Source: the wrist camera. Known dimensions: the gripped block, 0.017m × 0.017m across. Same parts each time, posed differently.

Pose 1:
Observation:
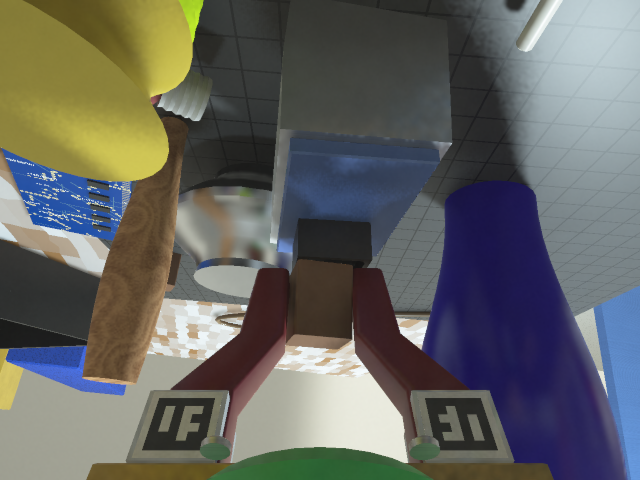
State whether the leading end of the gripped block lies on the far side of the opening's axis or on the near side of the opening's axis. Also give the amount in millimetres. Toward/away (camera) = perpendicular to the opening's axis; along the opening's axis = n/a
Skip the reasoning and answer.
near side, 0.9 mm
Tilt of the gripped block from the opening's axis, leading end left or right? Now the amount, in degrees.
right, 2°
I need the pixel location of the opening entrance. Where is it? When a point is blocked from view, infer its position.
(329, 270)
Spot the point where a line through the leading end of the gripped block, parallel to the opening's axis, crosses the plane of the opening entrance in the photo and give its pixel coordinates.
(320, 269)

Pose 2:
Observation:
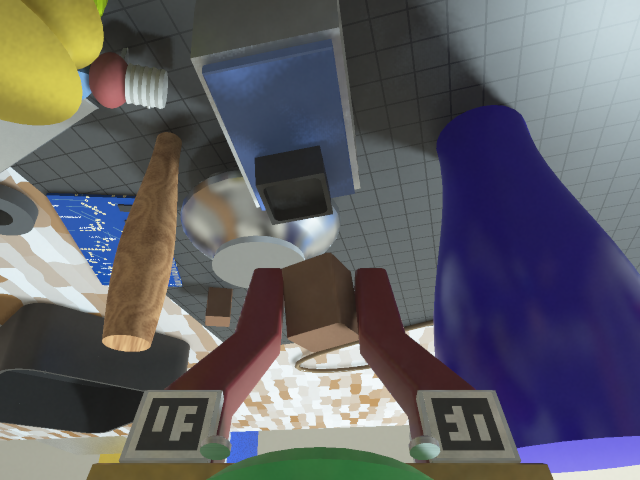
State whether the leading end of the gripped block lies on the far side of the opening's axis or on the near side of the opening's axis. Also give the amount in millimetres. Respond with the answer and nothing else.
far side, 4.3 mm
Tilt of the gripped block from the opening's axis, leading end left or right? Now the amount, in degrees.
0°
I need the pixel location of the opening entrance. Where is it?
(296, 200)
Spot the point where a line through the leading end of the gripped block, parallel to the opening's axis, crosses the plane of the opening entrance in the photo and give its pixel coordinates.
(309, 207)

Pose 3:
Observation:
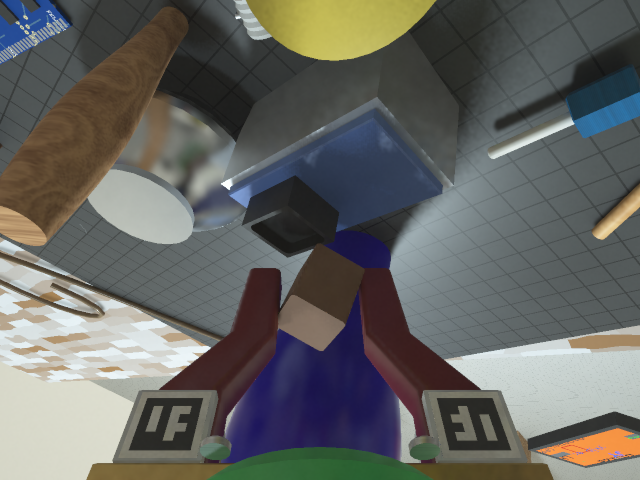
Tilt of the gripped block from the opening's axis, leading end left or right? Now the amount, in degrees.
right, 11°
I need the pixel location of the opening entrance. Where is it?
(287, 233)
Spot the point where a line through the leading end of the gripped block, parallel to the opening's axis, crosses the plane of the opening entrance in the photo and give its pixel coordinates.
(336, 240)

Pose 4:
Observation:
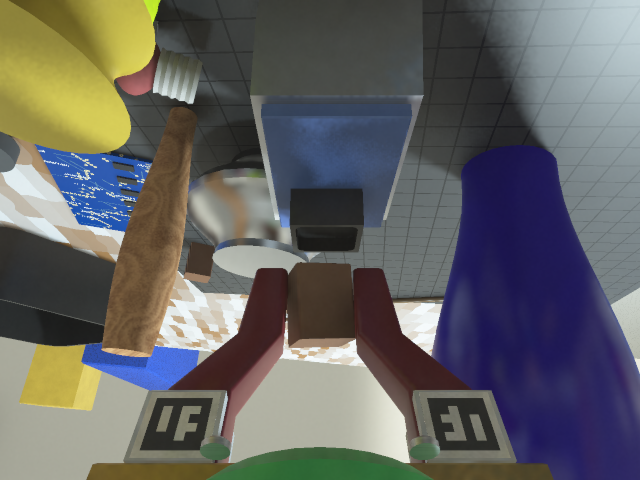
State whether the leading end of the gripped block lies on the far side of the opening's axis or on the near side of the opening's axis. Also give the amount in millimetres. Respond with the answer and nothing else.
far side, 0.9 mm
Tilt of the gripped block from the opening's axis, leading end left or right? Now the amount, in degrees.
left, 3°
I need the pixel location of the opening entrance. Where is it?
(326, 239)
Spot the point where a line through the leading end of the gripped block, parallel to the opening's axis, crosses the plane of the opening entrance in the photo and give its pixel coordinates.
(317, 240)

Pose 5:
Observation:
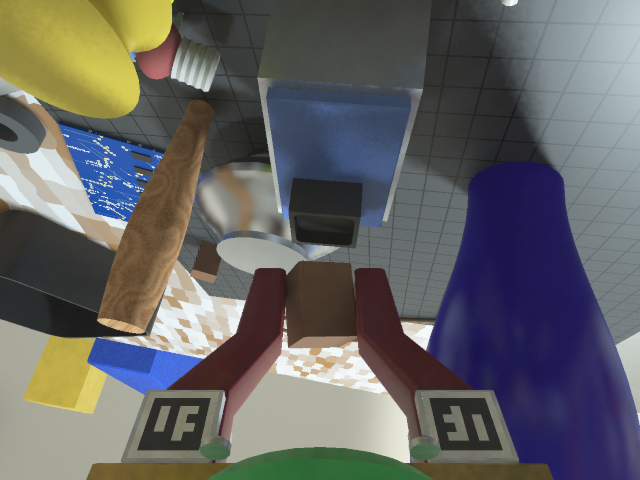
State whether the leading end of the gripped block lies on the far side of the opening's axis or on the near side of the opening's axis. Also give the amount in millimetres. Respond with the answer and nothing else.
far side, 0.1 mm
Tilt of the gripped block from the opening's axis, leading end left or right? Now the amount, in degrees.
left, 10°
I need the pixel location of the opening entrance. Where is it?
(324, 231)
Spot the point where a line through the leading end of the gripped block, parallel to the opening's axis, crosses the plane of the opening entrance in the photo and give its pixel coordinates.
(320, 230)
